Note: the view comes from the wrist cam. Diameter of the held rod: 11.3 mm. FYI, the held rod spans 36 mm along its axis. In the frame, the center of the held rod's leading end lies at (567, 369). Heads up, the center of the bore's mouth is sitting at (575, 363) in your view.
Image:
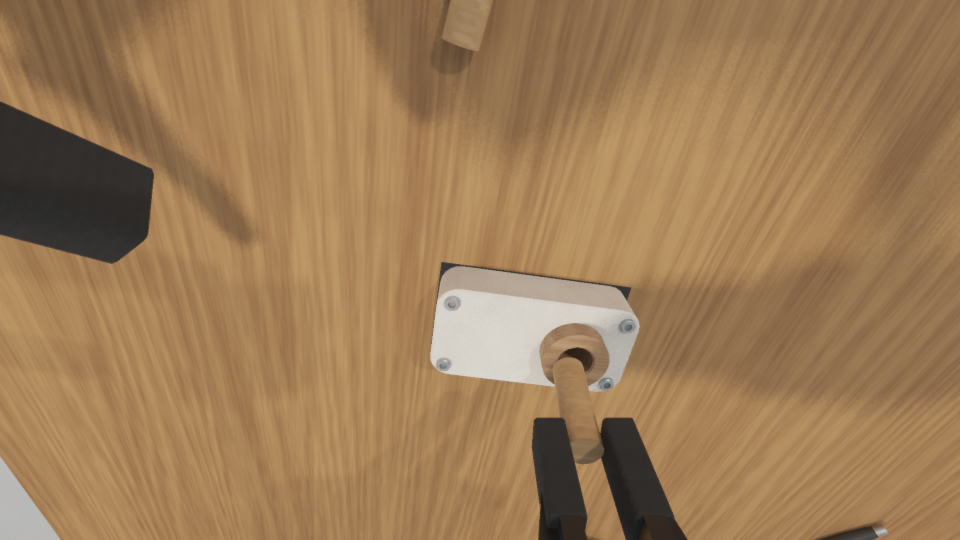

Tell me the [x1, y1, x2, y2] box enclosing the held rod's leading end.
[552, 357, 583, 380]
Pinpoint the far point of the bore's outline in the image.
(579, 376)
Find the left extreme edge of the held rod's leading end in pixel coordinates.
(552, 372)
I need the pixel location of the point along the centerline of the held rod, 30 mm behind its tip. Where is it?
(581, 434)
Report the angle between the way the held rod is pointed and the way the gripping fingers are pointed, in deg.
3 deg
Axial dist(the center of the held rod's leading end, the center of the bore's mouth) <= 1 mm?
yes
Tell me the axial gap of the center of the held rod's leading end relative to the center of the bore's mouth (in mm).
0.4 mm
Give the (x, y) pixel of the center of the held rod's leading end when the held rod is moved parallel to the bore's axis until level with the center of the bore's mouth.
(567, 368)
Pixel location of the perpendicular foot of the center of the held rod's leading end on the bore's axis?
(575, 363)
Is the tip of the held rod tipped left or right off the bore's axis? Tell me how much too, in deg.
right, 3 deg
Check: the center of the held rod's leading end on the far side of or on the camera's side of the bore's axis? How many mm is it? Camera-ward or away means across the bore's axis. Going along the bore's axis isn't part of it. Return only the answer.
far side, 1.6 mm
